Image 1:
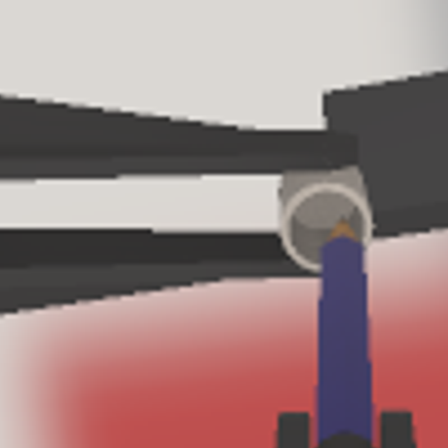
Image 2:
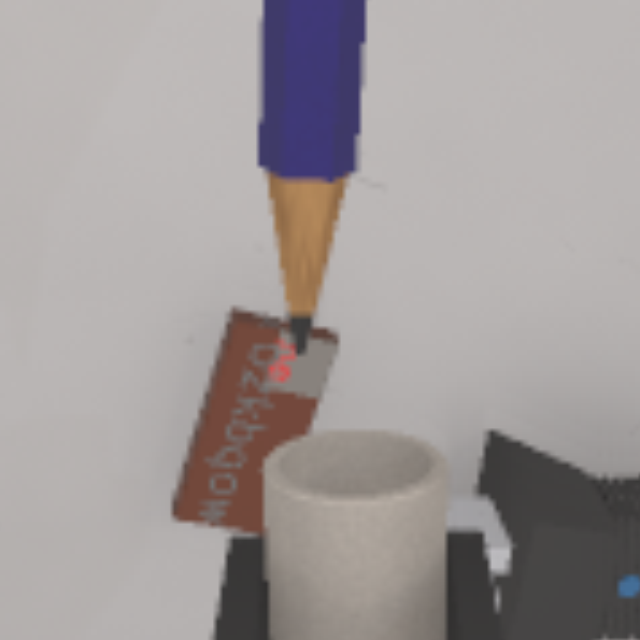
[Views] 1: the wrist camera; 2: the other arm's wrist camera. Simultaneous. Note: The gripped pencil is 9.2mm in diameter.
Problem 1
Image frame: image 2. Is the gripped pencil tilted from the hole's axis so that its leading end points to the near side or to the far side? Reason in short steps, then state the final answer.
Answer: If it were straight, the gripped pencil would be seen about 71° from end-on
It's seen about 68° from end-on
Its back end leans 71 - 68 = 3° to the near side, so its leading end points to the far side
Final answer: Far side
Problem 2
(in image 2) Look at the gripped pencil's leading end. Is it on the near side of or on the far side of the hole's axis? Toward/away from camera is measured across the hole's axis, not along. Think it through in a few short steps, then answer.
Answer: Image 2: leading end at (299, 354), hole at (355, 462)
Image 1: leading end at (342, 218), hole at (326, 228)
Let g be the gap along the axis, d the offset away from image 2's camera, and s the offset to the right in image 2
s ≈ -5.3 mm
In image 2 it looks 10.9 mm out along the axis: 0.92 g + 0.4 d + 0.01 s = 10.9
In image 1 it looks 3.3 mm across the axis (right is positive): 0.99 d - 0.1 s = 3.3
Solving: g = 10.7 mm, d = 2.8 mm
Final answer: Far side
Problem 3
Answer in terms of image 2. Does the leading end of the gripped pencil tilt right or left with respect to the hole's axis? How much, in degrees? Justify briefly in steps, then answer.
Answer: Leading end at (299, 354)
30 mm back along its center line: (312, 42)
If it were straight, that would be at (289, 39)
The difference has a component of 24.0 px right
At about 11.08 px/mm, that's 24.0 / 11.08 = 2.2 mm
Its back end leans asin(2.2 / 30) = 4° that way, so its leading end points left
Final answer: 4 degrees left
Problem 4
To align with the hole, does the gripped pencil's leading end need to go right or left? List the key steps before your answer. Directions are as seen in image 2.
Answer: Leading end at (299, 354), hole at (355, 462)
Gap along the axis ≈ 10.8 mm
Pushed straight in, it lands at (302, 453)
Its miss has a component of 52.0 px left
Scale that way ≈ 9.75 px/mm
Offset = 52.0 / 9.75 = 5.3 mm
Final answer: Right
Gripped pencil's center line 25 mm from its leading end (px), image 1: (342, 272)
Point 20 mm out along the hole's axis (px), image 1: (331, 261)
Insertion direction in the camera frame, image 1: [-0.04, -0.47, 0.88]
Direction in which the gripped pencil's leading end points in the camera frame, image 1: [0.01, -0.53, 0.85]
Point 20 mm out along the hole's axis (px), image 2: (352, 270)
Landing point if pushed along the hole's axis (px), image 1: (339, 202)
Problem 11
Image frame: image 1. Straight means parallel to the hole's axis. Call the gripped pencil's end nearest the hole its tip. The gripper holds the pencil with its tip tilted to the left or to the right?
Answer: The tip is tilted to the right.
